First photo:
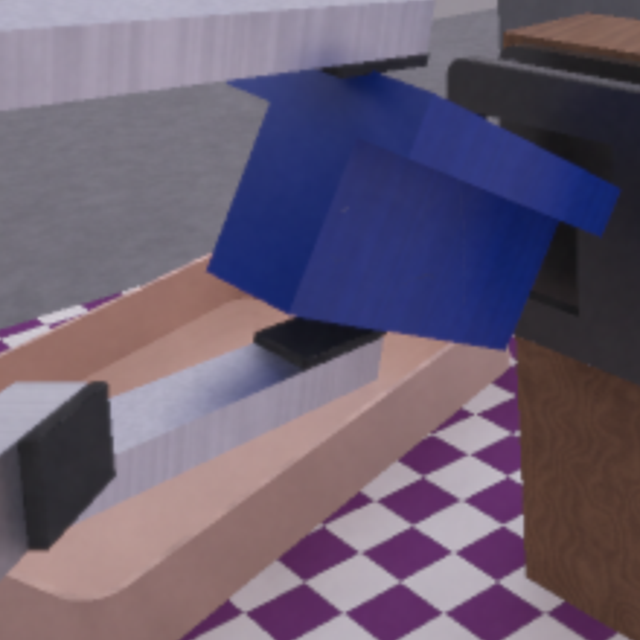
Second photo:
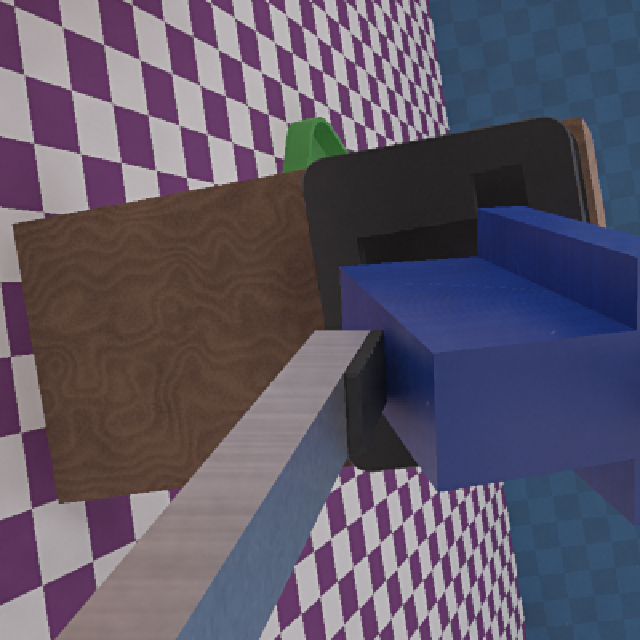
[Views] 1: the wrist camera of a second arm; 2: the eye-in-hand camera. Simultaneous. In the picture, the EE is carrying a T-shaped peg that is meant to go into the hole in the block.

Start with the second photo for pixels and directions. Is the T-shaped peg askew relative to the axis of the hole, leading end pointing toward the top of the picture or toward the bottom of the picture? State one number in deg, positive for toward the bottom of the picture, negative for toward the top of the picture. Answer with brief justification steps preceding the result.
Leading end at (436, 304)
50 mm back along its center line: (525, 368)
If it were straight, that would be at (348, 323)
The difference has a component of 47.7 px toward the bottom of the picture
At about 6.64 px/mm, that's 47.7 / 6.64 = 7.2 mm
Its tail end leans asin(7.2 / 50) = 8° that way, so its leading end points toward the top of the picture
Answer: -8
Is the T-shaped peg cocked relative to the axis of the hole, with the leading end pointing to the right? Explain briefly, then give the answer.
Leading end at (436, 304)
50 mm back along its center line: (525, 368)
If it were straight, that would be at (348, 323)
The difference has a component of 163.7 px to the right
At about 6.48 px/mm, that's 163.7 / 6.48 = 25.3 mm
Its tail end leans asin(25.3 / 50) = 30° that way, so its leading end points to the left
Answer: No
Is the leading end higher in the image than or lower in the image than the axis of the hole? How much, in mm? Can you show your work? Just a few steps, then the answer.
Leading end at (436, 304), hole at (448, 267)
Gap along the axis ≈ 18.2 mm
Pushed straight in, it lands at (457, 299)
Its miss has a component of 31.5 px toward the bottom of the picture
Scale that way ≈ 4.43 px/mm
Offset = 31.5 / 4.43 = 7.1 mm
Answer: Lower, 7.1 mm
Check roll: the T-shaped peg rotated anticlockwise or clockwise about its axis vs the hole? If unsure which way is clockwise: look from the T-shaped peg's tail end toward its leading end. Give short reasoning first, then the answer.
Across its leading end, its midline runs from (433, 210) to (438, 393)
Matched to the hole, that would run from (420, 212) to (450, 391)
So it's rolled about 8° clockwise
Answer: Clockwise
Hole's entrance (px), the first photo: (542, 219)
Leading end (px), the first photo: (505, 246)
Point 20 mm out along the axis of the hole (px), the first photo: (474, 244)
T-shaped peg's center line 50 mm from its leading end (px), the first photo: (360, 199)
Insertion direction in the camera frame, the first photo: [0.72, -0.31, 0.62]
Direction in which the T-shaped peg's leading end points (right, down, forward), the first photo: [0.47, 0.10, 0.88]
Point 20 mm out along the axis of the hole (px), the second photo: (424, 269)
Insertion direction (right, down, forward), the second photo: [0.15, -0.03, 0.99]
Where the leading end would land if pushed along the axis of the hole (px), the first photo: (566, 223)
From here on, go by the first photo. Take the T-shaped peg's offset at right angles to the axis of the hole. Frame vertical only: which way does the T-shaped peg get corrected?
Toward the top
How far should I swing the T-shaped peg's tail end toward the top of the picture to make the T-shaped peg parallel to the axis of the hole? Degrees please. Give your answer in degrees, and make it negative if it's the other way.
-19
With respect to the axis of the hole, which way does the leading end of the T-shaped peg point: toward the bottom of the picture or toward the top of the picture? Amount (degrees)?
Down, 19°
